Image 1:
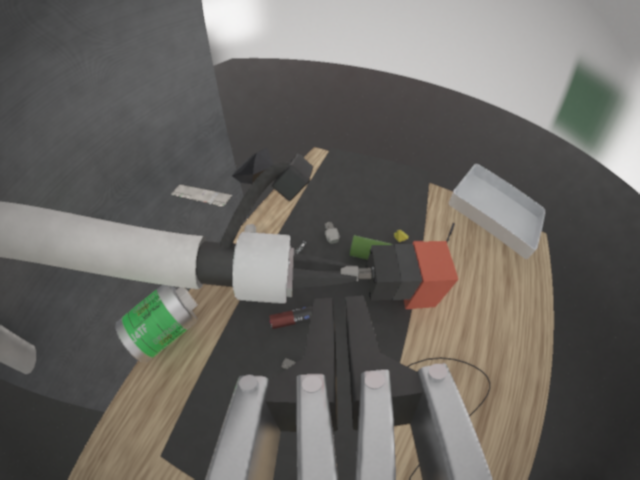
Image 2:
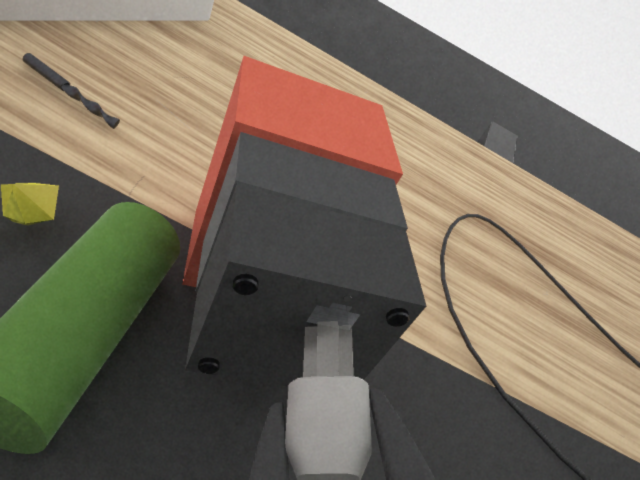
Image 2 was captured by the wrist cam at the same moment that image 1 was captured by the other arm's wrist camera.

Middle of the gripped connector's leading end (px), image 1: x=370, y=273
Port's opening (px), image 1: x=373, y=271
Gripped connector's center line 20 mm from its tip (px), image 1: x=353, y=273
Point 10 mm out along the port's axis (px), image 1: x=364, y=271
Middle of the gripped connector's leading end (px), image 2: x=329, y=332
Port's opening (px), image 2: x=333, y=318
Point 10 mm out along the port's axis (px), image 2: x=336, y=351
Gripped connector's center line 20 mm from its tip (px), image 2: x=328, y=408
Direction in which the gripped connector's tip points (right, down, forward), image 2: [0.02, -0.74, 0.67]
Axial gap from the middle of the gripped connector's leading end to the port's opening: 2.2 mm
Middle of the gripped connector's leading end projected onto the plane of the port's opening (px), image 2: x=328, y=325
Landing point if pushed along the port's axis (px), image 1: x=372, y=273
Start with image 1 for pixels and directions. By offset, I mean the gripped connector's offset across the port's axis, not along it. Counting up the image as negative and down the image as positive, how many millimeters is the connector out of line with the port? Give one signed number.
+1.7 mm
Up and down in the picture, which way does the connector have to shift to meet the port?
Up
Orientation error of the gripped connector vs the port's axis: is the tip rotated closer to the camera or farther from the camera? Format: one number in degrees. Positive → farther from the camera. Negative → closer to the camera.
-6
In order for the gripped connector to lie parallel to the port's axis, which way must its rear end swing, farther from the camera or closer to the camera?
Closer
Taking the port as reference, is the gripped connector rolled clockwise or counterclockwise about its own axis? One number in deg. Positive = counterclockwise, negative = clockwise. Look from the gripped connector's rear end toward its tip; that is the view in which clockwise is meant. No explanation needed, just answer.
27
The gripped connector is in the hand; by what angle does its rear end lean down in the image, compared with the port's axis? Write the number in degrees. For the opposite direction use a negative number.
1
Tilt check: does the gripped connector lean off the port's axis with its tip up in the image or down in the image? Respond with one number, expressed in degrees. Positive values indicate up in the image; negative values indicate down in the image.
1
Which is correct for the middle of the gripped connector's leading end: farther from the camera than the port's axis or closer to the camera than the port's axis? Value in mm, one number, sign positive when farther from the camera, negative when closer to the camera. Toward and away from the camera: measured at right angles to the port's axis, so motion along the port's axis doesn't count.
2.7
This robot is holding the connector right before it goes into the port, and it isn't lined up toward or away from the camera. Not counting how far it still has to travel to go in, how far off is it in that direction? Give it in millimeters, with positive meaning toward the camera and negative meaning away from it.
-2.7 mm
